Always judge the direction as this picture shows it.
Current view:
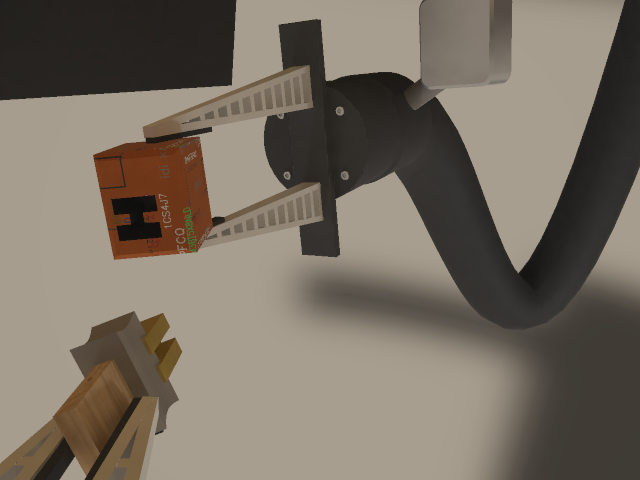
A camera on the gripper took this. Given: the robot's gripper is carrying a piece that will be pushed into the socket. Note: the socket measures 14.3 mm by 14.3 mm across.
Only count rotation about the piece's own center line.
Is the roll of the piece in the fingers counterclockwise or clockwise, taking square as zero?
Counterclockwise

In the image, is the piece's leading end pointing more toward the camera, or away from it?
Away

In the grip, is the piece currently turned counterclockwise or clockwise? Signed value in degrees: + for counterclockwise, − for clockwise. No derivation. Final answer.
23
